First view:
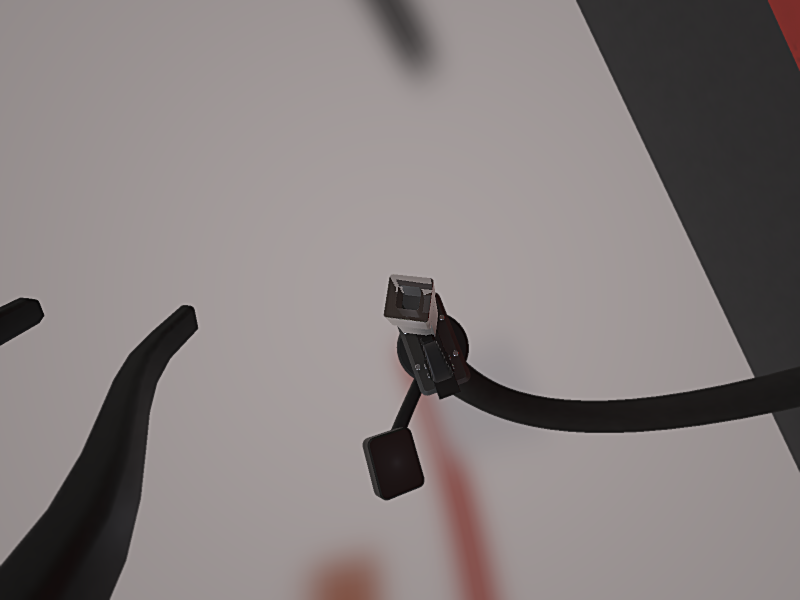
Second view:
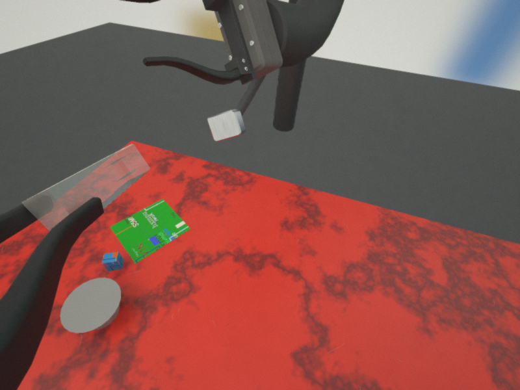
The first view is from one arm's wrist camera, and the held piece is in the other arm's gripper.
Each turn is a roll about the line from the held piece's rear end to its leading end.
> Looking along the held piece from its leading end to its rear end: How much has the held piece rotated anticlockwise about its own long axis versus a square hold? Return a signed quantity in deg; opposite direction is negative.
-28
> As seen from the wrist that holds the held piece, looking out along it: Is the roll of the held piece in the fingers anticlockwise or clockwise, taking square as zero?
Anticlockwise
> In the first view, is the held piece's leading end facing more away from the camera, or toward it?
Toward
